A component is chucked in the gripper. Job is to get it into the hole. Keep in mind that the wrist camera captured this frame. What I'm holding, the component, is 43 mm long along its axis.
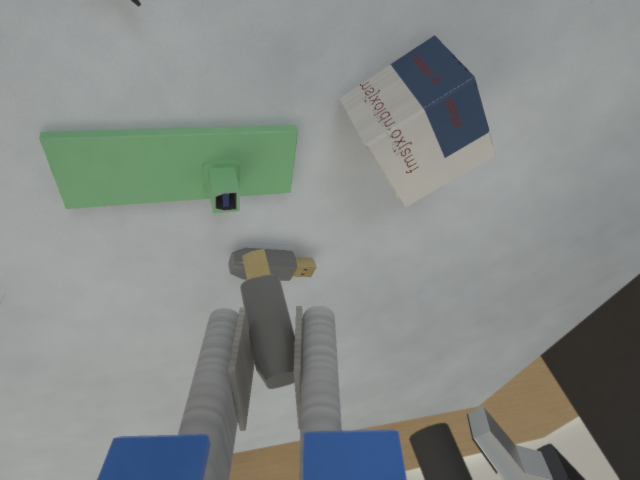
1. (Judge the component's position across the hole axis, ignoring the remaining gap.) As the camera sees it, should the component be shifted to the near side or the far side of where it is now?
the near side
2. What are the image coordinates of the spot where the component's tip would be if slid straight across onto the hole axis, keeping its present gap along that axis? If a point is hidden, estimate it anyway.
(236, 259)
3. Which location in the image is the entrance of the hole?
(226, 201)
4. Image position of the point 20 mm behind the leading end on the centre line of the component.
(265, 309)
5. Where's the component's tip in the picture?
(254, 257)
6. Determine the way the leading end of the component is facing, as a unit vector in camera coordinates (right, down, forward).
[-0.27, -0.76, 0.59]
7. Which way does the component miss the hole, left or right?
right
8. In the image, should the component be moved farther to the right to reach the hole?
No
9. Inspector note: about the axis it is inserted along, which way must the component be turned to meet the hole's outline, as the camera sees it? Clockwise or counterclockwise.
clockwise
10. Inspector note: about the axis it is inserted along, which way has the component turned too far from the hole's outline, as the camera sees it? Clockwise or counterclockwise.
counterclockwise
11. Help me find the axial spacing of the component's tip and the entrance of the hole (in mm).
27.6
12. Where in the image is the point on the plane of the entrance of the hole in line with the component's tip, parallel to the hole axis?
(241, 201)
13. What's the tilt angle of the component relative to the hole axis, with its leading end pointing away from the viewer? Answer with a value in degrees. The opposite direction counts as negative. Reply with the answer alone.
-3
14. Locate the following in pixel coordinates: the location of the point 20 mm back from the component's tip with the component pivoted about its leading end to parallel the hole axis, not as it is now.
(265, 308)
